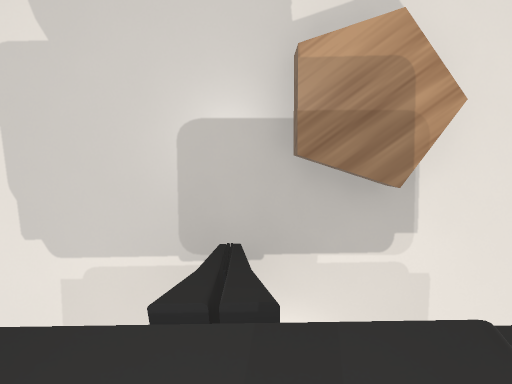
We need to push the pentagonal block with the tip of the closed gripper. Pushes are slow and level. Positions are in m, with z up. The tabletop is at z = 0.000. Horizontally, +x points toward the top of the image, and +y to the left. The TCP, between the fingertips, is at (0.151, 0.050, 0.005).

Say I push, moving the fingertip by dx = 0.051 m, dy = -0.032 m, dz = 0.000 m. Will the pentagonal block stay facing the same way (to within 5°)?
No

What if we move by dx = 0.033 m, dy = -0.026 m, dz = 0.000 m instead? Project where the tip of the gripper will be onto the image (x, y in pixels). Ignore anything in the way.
(313, 153)

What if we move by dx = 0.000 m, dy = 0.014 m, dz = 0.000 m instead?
(186, 257)
